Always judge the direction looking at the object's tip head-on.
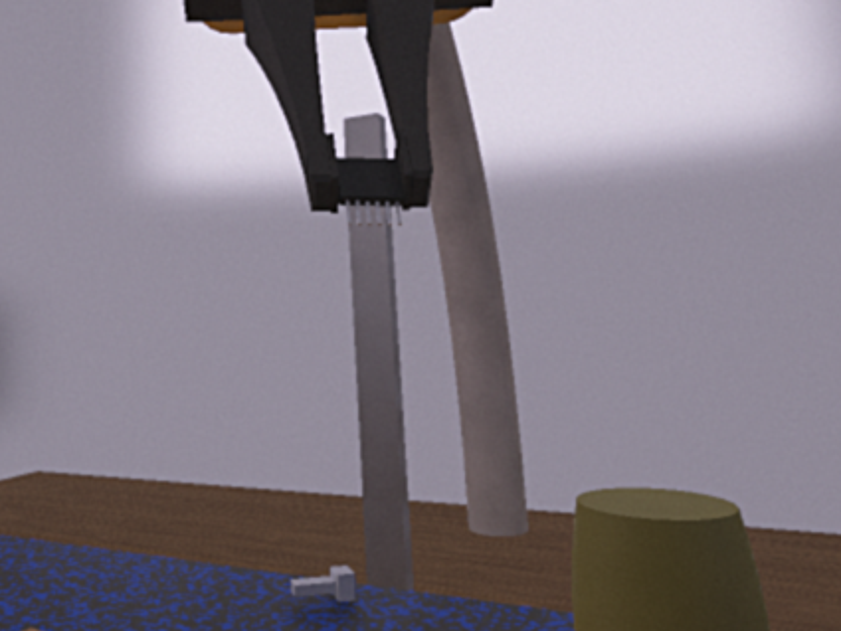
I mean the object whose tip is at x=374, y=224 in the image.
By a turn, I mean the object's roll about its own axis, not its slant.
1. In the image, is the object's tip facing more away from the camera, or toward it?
Toward
